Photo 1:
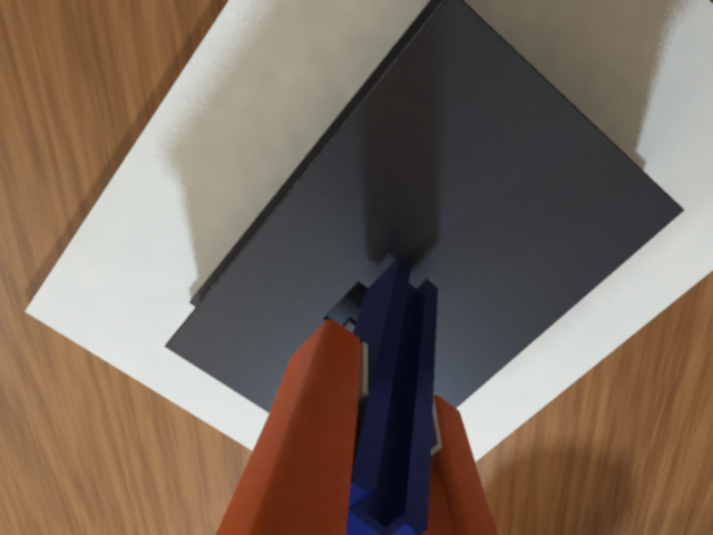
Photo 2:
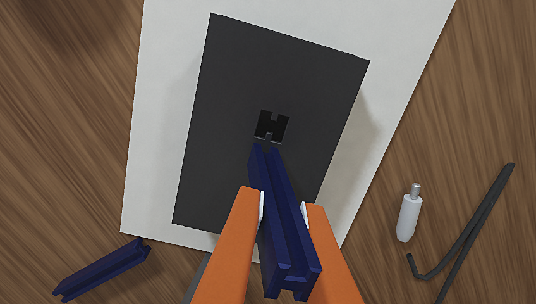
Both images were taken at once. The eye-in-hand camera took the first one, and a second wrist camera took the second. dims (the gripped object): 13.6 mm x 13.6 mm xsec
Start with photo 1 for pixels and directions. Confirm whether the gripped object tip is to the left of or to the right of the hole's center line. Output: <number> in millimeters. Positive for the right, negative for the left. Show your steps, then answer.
Tip at (402, 287), hole at (362, 315)
Gap along the axis ≈ 4.3 mm
Pushed straight in, it lands at (401, 280)
Its miss has a component of 39.4 px to the right
Scale that way ≈ 3.58 px/mm
Offset = 39.4 / 3.58 = 11.0 mm
So: 11.0

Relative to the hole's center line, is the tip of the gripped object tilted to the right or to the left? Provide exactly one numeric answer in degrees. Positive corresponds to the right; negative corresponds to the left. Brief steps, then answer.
Tip at (402, 287)
50 mm back along its center line: (383, 388)
If it were straight, that would be at (410, 408)
The difference has a component of 26.5 px to the left
At about 5.14 px/mm, that's 26.5 / 5.14 = 5.2 mm
Its rear end leans asin(5.2 / 50) = 6° that way, so its tip points to the right
So: 6

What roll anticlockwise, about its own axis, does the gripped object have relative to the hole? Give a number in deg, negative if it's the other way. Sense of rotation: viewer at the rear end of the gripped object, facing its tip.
-1

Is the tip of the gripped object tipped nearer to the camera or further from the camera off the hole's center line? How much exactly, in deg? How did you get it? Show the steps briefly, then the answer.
Tip at (402, 287)
50 mm back along its center line: (383, 388)
If it were straight, that would be at (410, 408)
The difference has a component of 18.7 px nearer to the camera
At about 4.11 px/mm, that's 18.7 / 4.11 = 4.5 mm
Its rear end leans asin(4.5 / 50) = 5° that way, so its tip points further from the camera
So: 5° further

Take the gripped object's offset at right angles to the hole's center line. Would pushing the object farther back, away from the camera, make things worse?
No

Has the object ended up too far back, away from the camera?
No
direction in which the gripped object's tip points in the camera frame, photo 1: [0.14, -0.36, 0.92]
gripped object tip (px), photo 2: (262, 155)
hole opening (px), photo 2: (271, 127)
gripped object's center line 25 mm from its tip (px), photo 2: (267, 178)
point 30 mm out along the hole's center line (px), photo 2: (271, 148)
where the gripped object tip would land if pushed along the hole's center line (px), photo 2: (262, 152)

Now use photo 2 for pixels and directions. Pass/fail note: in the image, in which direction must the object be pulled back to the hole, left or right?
Right

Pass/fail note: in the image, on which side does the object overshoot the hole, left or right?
Left
